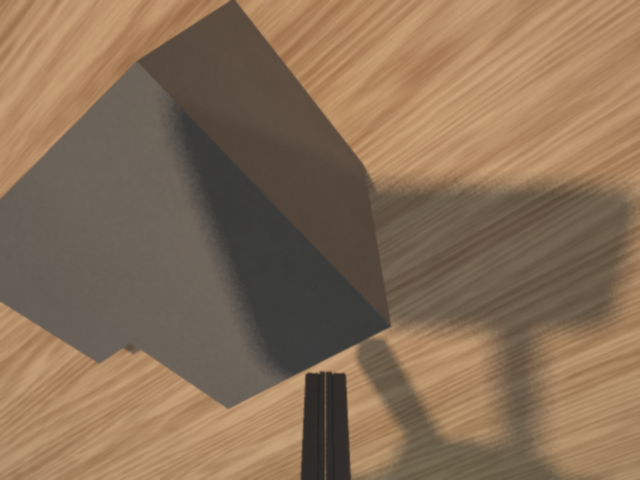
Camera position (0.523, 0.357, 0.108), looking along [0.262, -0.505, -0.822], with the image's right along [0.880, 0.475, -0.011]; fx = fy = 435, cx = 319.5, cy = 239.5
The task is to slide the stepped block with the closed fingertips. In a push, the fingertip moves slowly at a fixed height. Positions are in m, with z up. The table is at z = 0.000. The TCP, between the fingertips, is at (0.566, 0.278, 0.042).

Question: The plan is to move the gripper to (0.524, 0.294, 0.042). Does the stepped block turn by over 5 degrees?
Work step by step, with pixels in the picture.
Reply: The push goes from (325, 386) to (180, 280).
In the picture, it goes mostly left.
The center of mass is at (185, 212). Projected to the push's height, it's at (159, 262).
The push's line passes through the center of mass.
Pushing left, through the center of mass, slides it with almost no turn.
Answer: No.

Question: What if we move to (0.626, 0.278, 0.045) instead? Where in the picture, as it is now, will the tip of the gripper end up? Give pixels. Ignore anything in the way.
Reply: (517, 464)

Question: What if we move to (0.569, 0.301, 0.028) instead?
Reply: (379, 294)

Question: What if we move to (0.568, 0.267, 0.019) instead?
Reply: (314, 346)

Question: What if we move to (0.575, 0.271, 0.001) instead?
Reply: (339, 305)

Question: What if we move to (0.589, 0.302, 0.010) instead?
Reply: (436, 274)

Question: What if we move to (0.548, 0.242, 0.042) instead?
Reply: (203, 439)
